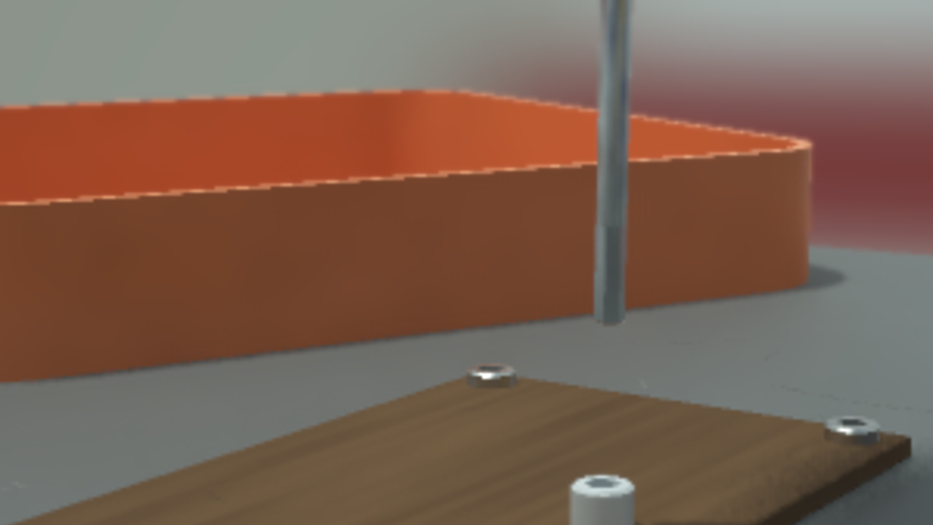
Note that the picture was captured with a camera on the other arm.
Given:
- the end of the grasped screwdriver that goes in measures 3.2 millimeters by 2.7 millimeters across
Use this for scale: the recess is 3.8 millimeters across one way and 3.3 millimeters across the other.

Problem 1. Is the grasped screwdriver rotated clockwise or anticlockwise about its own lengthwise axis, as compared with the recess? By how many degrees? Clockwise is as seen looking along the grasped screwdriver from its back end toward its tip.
Hard to tell from this view: somewhere between 8° clockwise and 39° anticlockwise. I'd look again from closer, or from another side.
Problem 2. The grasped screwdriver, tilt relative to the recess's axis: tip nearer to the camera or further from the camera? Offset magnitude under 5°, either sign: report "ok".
ok
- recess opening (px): x=602, y=483
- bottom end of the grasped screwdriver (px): x=609, y=321
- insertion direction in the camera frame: [-0.01, 0.98, 0.18]
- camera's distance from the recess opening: 20.2 cm
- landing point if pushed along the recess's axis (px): x=606, y=481
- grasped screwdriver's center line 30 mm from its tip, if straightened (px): x=613, y=23
